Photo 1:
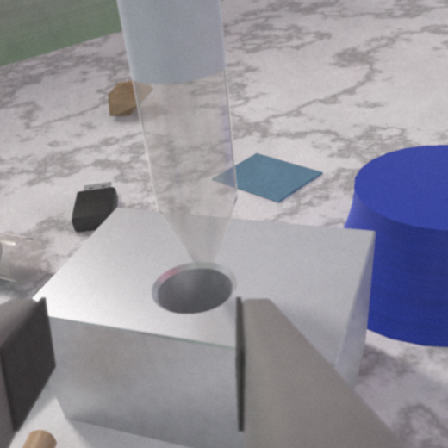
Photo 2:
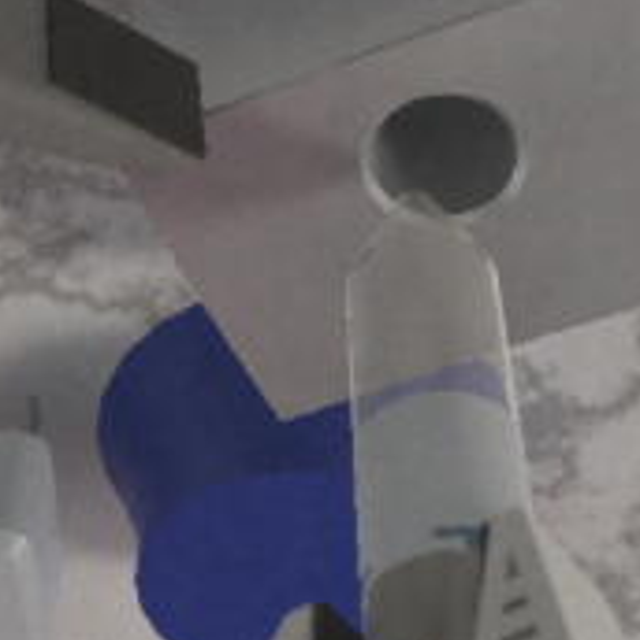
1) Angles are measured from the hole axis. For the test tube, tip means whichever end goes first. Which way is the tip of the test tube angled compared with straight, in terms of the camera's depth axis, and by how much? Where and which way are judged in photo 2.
Toward the camera, 3°

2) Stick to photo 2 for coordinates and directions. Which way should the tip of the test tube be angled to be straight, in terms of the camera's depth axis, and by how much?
Away from the camera, 3°

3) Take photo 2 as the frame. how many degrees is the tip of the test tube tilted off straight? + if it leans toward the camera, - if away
+3°

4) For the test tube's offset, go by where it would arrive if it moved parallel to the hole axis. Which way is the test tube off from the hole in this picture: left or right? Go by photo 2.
left

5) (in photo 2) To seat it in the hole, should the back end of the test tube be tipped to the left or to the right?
left

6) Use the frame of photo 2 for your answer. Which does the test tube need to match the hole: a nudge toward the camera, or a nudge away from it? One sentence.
It needs a nudge toward the camera.
